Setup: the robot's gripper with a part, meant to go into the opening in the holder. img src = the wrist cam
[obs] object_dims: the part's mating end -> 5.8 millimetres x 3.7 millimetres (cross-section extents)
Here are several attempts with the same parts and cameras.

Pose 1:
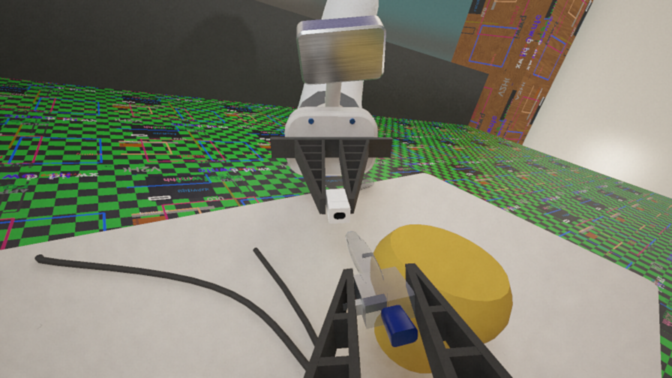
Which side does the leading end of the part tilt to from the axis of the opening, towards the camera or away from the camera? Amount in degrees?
away, 4 degrees

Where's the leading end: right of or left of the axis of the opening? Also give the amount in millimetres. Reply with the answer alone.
right, 3 mm
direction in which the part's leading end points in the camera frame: [-0.21, -0.35, 0.91]
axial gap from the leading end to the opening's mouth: 18 mm

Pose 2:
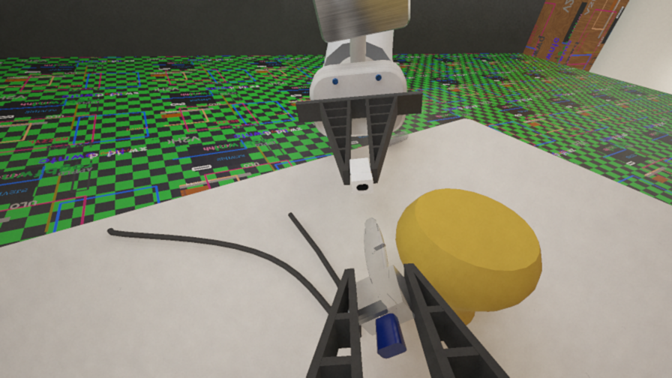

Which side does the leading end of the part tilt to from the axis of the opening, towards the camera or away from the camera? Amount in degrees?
away, 4 degrees

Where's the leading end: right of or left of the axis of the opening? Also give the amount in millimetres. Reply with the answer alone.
right, 1 mm
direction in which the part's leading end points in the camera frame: [-0.01, -0.53, 0.85]
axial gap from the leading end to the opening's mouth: 26 mm
